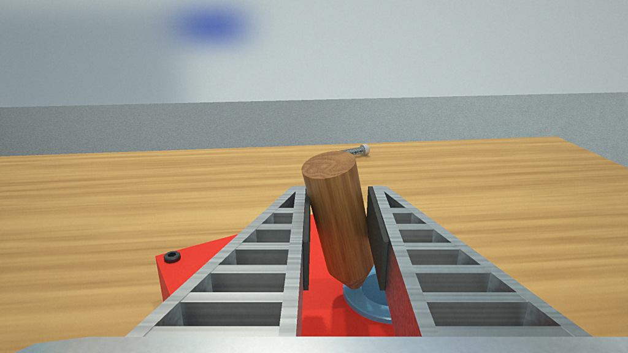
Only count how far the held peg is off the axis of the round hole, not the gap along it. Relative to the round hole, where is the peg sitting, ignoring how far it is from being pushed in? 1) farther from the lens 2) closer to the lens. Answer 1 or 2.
2
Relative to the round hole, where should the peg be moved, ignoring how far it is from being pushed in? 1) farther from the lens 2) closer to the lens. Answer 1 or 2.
1
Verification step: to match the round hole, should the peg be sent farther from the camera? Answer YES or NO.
YES
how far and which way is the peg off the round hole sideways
11 mm left
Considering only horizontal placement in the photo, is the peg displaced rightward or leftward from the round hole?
It's displaced leftward.
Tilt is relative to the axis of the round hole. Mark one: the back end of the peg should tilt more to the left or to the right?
right
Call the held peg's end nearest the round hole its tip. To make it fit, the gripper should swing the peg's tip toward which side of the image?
Left
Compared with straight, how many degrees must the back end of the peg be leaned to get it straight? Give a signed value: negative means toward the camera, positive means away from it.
+9.2°
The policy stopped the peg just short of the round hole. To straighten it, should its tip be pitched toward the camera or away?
Its tip should be pitched toward the camera.
